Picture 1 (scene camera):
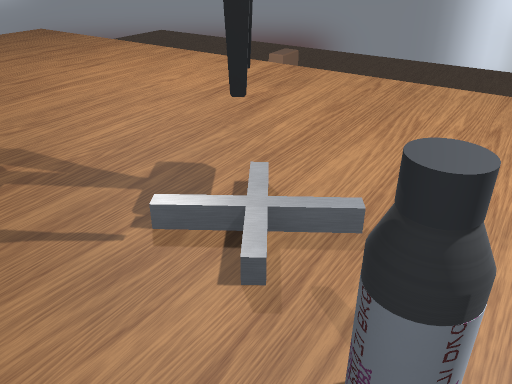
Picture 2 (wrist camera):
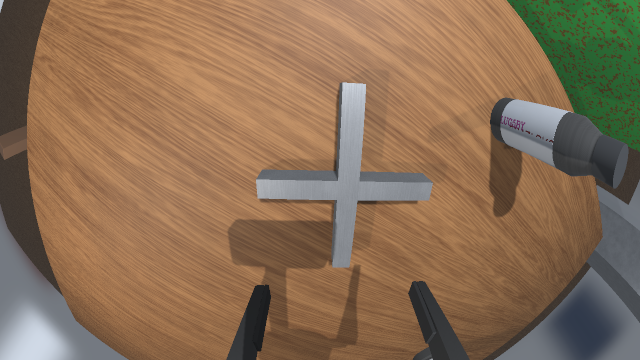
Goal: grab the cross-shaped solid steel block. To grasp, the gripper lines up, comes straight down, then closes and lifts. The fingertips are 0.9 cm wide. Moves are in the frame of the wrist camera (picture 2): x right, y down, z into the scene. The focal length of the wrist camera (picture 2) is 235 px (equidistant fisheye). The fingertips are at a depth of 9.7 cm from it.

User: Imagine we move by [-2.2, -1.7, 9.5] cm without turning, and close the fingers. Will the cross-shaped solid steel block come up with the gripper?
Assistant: No
